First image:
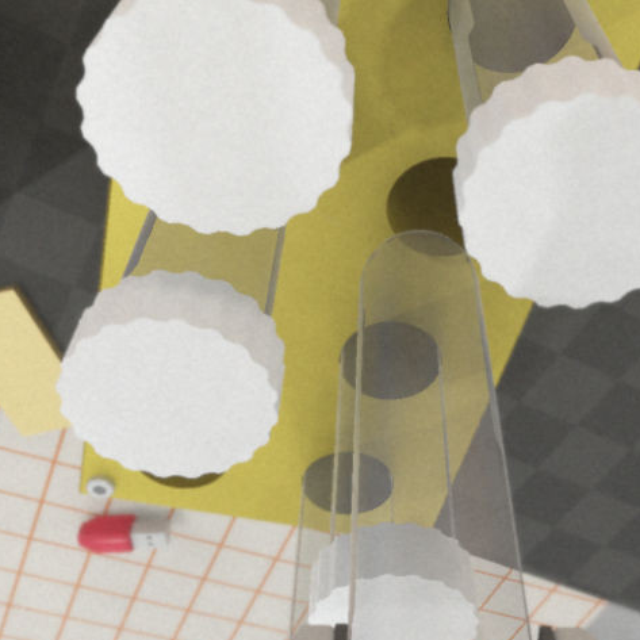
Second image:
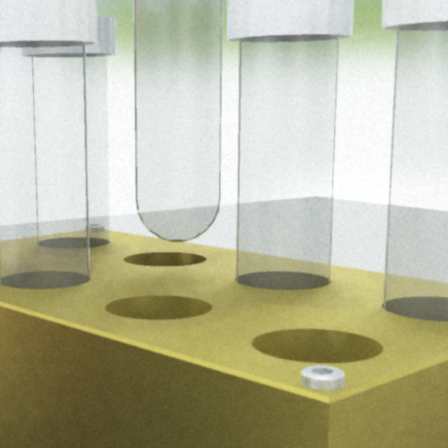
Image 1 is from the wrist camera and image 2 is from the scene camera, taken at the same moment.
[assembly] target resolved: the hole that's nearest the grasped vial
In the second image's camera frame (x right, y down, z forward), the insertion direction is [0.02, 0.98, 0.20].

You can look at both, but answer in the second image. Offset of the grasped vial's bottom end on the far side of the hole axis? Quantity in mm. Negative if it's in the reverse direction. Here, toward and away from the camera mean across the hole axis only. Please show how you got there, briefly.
The second image: leading end at (177, 240), hole at (165, 258)
The first image: leading end at (417, 257), hole at (444, 208)
Let g be the gap along the axis, d the offset away from the second image's camera, and s the offset to the right in the second image
s ≈ 3.6 mm
In the second image it looks 5.0 mm out along the axis: 0.98 g + 0.18 d = 5.0
In the first image it looks -6.5 mm across the axis (right is positive): 0.92 d + 0.4 s = -6.5
Solving: g = 6.7 mm, d = -8.6 mm
Answer: -8.6
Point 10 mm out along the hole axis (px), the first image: (447, 234)
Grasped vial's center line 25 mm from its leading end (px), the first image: (421, 333)
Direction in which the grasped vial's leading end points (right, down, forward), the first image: [-0.04, -0.59, 0.81]
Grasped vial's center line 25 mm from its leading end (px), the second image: (177, 149)
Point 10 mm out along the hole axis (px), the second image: (165, 224)
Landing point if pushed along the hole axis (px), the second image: (177, 264)
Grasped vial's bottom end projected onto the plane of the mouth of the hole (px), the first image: (416, 239)
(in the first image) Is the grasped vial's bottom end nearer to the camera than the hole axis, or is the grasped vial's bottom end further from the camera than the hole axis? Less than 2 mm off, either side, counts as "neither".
Further
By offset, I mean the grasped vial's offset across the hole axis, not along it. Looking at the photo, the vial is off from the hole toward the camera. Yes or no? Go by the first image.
No
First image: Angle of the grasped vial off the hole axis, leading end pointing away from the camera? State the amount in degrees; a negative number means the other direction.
0
